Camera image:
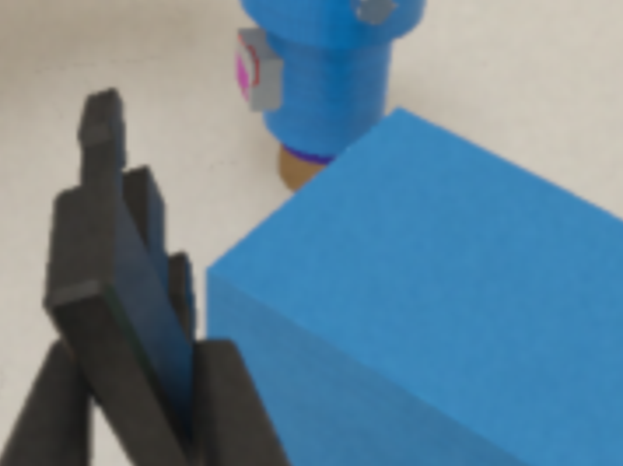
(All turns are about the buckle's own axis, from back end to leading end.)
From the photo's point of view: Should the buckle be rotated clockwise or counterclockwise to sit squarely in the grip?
clockwise

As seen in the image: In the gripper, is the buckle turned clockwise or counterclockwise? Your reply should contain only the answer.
counterclockwise

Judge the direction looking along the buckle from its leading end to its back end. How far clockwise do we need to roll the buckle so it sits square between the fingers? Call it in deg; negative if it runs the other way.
-19.6
